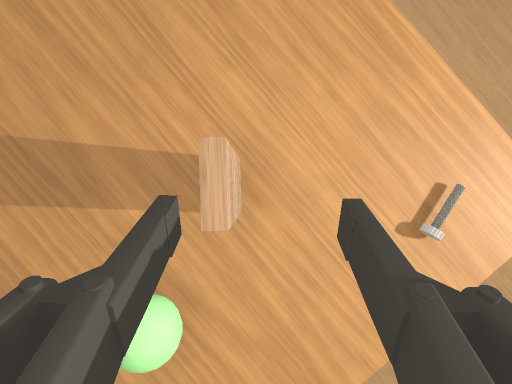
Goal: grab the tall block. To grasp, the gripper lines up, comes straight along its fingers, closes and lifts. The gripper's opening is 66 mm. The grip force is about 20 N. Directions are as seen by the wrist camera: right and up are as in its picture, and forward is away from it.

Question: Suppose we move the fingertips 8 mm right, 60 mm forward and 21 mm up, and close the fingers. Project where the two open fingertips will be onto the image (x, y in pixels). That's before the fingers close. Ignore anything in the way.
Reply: [217, 173] and [325, 175]

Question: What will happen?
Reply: A finger hits the tall block on the way in.

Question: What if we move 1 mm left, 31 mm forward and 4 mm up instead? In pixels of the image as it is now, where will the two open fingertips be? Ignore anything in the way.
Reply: [192, 203] and [319, 205]

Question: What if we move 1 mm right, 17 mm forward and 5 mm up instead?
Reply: [190, 201] and [331, 204]

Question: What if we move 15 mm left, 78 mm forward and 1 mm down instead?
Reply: [186, 208] and [284, 210]

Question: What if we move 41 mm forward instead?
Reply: [198, 209] and [318, 211]

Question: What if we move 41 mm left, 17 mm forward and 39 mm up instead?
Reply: [102, 130] and [242, 132]

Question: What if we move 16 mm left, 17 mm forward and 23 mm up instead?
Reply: [154, 163] and [294, 165]

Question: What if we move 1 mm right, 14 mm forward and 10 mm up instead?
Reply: [188, 192] and [332, 194]

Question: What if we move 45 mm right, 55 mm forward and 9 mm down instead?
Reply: [278, 224] and [390, 226]
